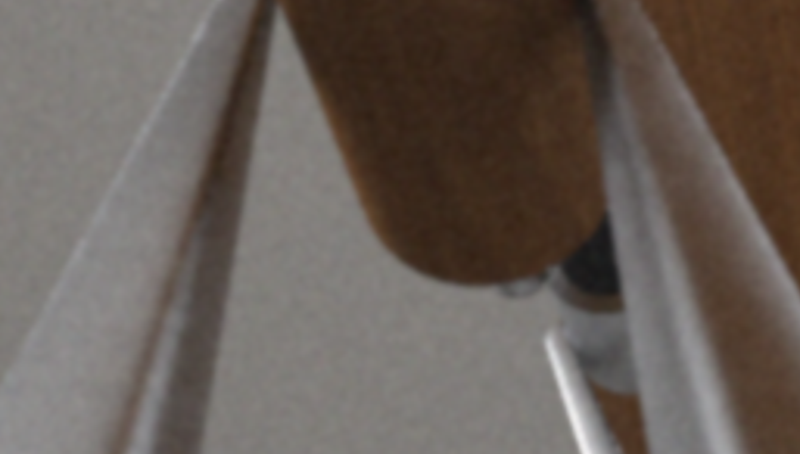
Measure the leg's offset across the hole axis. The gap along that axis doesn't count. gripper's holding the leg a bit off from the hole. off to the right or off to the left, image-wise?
to the left
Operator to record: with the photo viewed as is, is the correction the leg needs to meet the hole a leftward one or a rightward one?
Rightward
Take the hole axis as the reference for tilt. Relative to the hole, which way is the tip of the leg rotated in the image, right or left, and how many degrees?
Left, 2 degrees
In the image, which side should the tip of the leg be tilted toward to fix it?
Right
